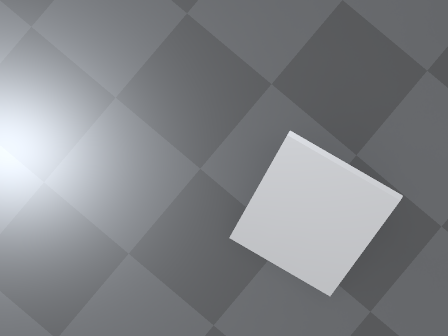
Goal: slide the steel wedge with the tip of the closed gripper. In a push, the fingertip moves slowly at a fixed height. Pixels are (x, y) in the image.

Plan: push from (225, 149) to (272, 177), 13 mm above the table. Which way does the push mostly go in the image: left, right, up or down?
right

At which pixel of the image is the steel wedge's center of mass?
(317, 204)

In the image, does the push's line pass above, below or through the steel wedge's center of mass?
Through it

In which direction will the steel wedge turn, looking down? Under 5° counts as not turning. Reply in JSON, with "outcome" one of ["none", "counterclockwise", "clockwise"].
{"outcome": "none"}
